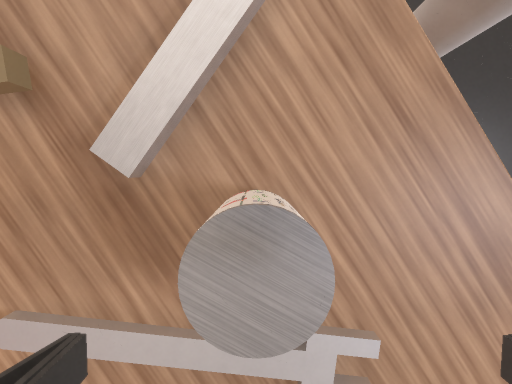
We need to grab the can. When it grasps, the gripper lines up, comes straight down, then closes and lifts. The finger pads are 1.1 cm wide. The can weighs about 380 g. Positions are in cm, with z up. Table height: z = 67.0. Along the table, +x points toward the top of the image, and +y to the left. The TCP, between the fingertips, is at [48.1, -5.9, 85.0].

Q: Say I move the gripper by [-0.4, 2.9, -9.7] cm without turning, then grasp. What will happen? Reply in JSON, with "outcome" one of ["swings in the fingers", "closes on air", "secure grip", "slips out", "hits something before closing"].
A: {"outcome": "hits something before closing"}
